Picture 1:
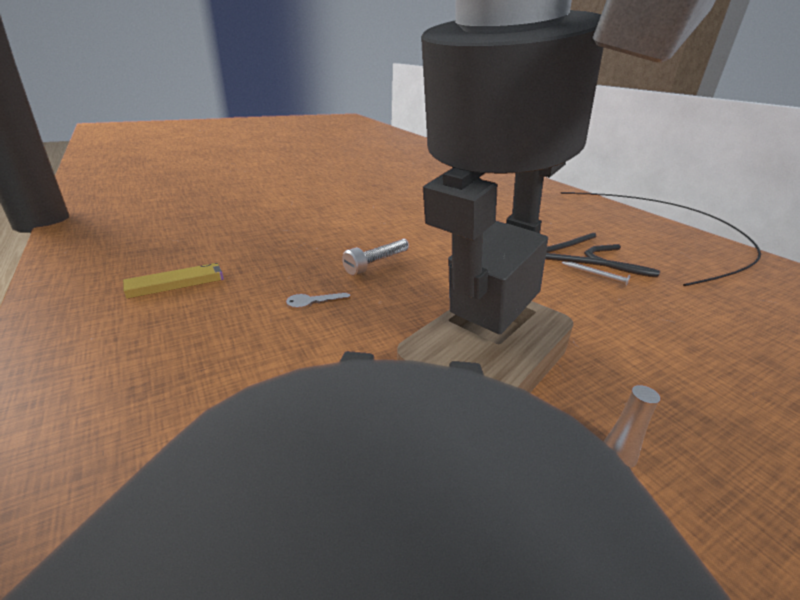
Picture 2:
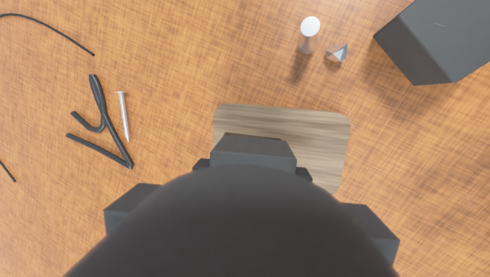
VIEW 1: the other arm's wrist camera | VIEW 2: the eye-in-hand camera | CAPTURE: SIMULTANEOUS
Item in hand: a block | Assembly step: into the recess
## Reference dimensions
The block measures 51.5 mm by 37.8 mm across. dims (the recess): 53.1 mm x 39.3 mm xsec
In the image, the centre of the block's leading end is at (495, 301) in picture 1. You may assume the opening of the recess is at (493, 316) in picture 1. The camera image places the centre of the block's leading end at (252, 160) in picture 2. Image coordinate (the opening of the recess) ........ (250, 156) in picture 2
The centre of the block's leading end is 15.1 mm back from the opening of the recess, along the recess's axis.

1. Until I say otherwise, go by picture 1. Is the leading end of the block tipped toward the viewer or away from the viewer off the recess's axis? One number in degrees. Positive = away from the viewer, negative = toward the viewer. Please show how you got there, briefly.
If it were straight, the block would be seen about 60° from end-on
It's seen about 50° from end-on
Its tail end leans 60 - 50 = 10° toward the viewer, so its leading end points away from the viewer
Final answer: 10
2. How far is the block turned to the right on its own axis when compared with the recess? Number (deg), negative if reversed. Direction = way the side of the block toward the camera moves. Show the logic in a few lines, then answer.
Across its leading end, its midline runs from (471, 291) to (521, 312)
Matched to the recess, that would run from (471, 291) to (521, 311)
So it's rolled about 1° to the left
Final answer: -1
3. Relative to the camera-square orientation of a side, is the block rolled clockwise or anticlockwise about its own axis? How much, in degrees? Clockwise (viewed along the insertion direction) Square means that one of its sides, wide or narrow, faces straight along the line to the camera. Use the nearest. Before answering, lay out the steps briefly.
Across its leading end, its midline runs from (471, 291) to (521, 312)
Square to the camera, that would run from (467, 299) to (524, 303)
So it's rolled about 29° clockwise
Final answer: 29° clockwise
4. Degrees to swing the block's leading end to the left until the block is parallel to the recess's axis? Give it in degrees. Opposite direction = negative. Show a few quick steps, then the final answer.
Leading end at (495, 301)
30 mm back along its center line: (497, 263)
If it were straight, that would be at (503, 259)
The difference has a component of 4.4 px to the left
At about 1.69 px/mm, that's 4.4 / 1.69 = 2.6 mm
Its tail end leans asin(2.6 / 30) = 5° that way, so its leading end points to the right
Final answer: 5
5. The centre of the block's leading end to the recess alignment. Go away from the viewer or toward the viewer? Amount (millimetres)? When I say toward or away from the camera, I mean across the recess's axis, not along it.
6.1 mm away
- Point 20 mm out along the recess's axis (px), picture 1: (497, 290)
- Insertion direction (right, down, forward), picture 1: [-0.04, 0.86, 0.52]
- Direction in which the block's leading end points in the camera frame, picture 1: [0.10, 0.76, 0.64]
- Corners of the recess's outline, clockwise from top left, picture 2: (223, 131), (282, 138), (277, 181), (222, 171)
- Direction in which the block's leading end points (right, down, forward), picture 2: [0.06, -0.23, 0.97]
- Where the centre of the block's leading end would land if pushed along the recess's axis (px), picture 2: (256, 154)
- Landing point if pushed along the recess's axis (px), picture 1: (492, 320)
